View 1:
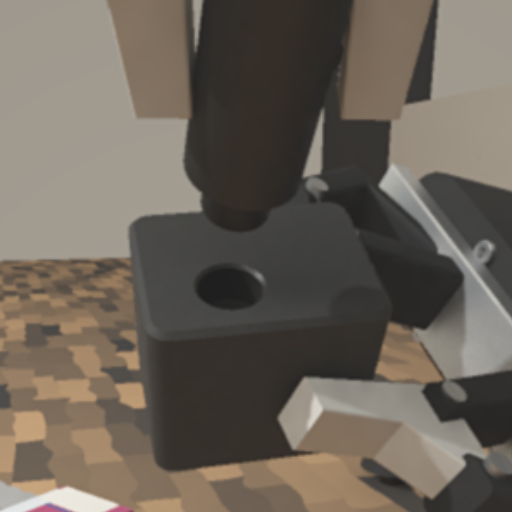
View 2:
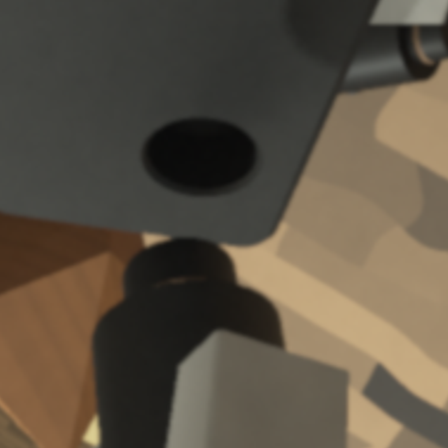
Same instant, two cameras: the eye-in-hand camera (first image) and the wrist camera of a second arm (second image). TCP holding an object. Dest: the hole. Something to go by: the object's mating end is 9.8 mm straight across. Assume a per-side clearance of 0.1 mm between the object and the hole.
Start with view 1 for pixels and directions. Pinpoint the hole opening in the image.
[230, 285]

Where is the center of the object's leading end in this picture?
[234, 208]

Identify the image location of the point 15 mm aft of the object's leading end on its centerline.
[254, 111]

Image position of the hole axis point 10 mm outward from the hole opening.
[233, 228]

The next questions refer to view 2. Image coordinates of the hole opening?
[201, 159]

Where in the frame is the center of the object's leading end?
[178, 271]

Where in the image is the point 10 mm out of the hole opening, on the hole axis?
[194, 253]

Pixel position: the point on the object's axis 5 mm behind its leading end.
[184, 320]

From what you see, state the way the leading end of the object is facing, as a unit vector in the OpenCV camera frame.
[-0.09, -0.90, 0.42]

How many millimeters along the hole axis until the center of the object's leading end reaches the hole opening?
12 mm

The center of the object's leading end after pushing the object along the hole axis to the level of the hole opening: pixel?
[187, 154]

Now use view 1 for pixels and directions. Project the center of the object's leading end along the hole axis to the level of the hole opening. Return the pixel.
[231, 280]

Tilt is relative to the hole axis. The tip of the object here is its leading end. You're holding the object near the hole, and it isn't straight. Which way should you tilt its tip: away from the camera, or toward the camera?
toward

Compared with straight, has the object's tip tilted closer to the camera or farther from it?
Farther from the camera.

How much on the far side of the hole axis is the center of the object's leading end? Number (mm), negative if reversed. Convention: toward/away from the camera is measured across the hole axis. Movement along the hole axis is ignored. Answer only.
1

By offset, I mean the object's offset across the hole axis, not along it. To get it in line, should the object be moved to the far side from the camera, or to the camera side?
To the camera side, 1 mm.

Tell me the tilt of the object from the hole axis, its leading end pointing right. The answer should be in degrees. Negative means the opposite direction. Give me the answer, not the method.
-7

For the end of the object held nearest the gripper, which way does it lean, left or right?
right
